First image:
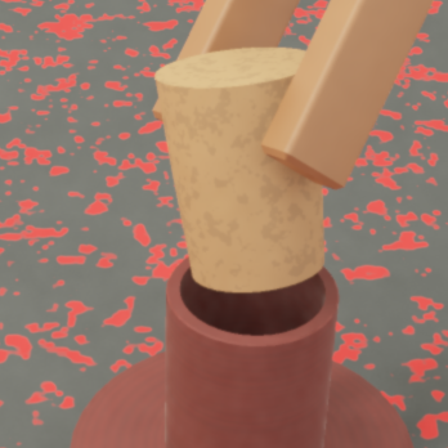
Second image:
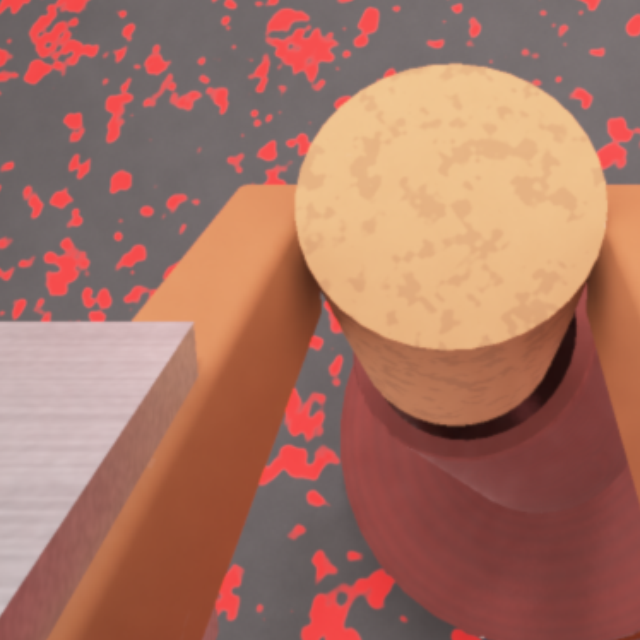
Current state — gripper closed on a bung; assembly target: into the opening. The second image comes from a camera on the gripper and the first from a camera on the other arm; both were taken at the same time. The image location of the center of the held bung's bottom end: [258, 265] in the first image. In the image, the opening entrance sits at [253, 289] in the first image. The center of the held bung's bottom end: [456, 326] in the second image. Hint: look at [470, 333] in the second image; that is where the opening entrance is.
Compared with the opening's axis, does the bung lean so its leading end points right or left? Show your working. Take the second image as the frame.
Leading end at [456, 326]
30 mm back along its center line: [453, 249]
If it were straight, that would be at [381, 248]
The difference has a component of 68.6 px right
At about 7.91 px/mm, that's 68.6 / 7.91 = 8.7 mm
Its top leans asin(8.7 / 30) = 17° that way, so its leading end points left
Answer: left
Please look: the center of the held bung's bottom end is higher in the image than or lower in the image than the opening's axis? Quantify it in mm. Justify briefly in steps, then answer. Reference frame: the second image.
Leading end at [456, 326], opening at [470, 333]
Gap along the axis ≈ 6.4 mm
Pushed straight in, it lands at [469, 339]
Its miss has a component of 5.8 px down in the image
Scale that way ≈ 6.35 px/mm
Offset = 5.8 / 6.35 = 0.9 mm
Answer: lower, 0.9 mm
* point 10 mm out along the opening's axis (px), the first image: [255, 252]
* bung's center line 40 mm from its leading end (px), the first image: [238, 87]
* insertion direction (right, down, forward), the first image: [-0.06, 0.81, 0.59]
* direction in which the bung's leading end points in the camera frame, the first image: [0.09, 0.93, 0.37]
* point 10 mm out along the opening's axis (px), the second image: [450, 311]
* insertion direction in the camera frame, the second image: [0.29, 0.37, 0.88]
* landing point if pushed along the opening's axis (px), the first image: [257, 288]
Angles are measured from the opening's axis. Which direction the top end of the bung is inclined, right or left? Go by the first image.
It is inclined to the left.
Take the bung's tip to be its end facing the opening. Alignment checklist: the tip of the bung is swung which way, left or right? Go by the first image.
right
